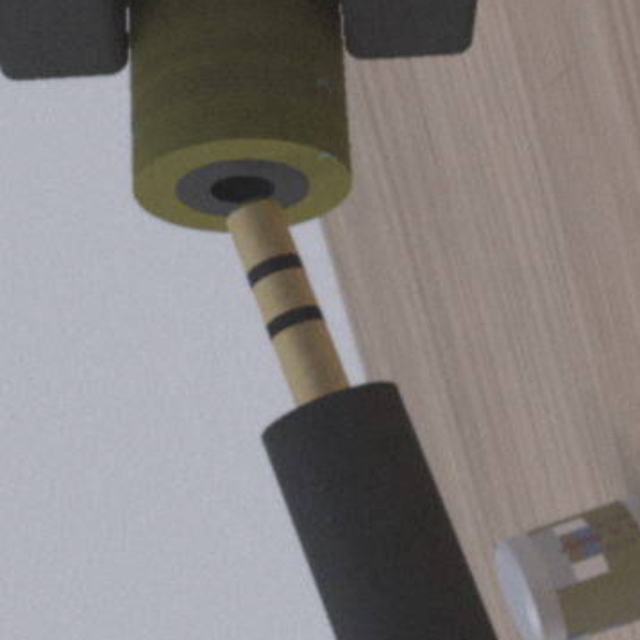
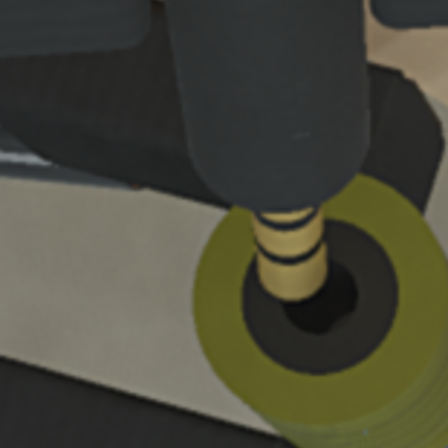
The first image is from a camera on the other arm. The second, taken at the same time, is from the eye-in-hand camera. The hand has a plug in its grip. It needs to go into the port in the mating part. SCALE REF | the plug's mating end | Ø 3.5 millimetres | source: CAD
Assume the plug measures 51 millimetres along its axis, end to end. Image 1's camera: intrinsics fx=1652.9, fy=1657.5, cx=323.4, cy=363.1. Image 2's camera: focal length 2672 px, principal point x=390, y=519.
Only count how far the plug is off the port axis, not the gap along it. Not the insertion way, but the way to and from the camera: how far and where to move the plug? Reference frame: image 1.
1.3 mm farther from the camera

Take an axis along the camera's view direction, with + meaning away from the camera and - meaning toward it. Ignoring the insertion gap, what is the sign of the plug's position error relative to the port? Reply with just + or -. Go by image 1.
-

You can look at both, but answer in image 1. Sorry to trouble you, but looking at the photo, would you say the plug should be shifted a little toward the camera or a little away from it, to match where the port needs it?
away

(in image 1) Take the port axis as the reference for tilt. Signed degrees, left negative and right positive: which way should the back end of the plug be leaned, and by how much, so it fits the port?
-17°
